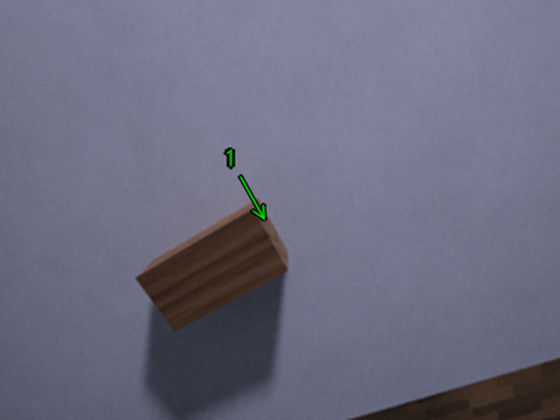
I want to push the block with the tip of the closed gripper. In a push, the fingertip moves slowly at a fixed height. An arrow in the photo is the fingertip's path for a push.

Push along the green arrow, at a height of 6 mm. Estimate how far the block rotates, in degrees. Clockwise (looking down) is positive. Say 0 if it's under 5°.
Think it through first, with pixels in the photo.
The push goes from (240, 176) to (263, 218).
In the photo, it goes mostly down.
The center of mass is at (216, 264). Projected to the push's height, it's at (220, 257).
The push's line passes right of the center of mass.
Pushing down, right of the center of mass, turns it clockwise.
Answer: 25
